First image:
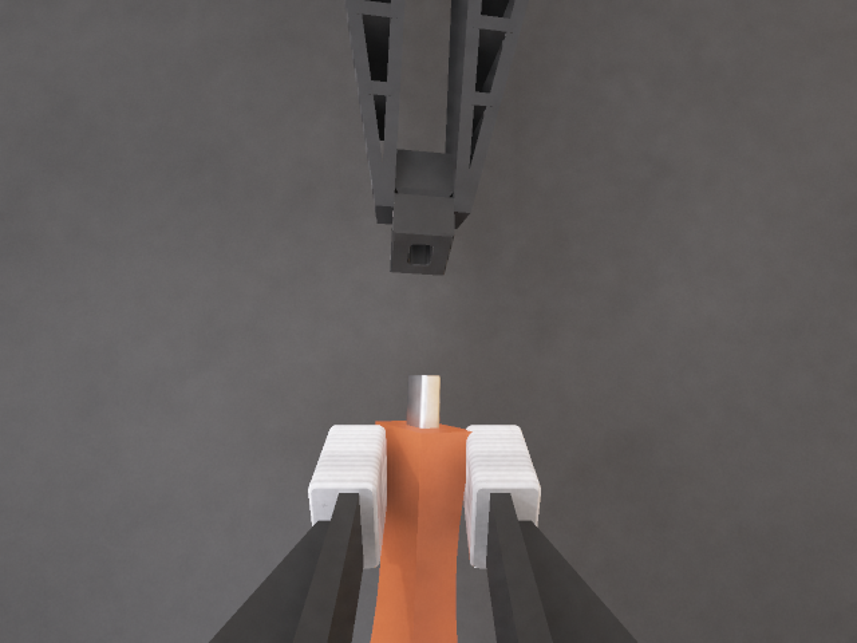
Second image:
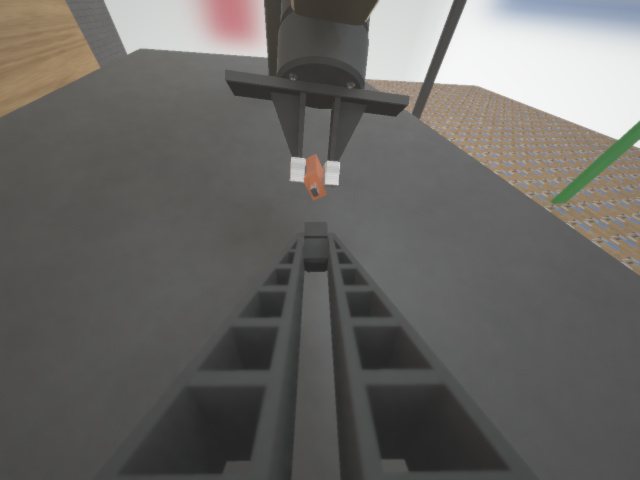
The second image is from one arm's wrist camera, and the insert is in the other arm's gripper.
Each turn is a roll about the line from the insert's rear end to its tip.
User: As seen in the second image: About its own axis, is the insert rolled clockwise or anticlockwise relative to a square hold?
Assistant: Anticlockwise
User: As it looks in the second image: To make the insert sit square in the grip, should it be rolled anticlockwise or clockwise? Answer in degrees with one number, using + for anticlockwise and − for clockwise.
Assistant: -31
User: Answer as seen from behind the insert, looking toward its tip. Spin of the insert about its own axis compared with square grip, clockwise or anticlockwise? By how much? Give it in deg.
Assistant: Clockwise, 31 deg
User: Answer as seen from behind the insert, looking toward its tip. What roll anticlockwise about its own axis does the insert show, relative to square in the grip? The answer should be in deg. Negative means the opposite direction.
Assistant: -31
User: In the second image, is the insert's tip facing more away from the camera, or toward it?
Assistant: Toward
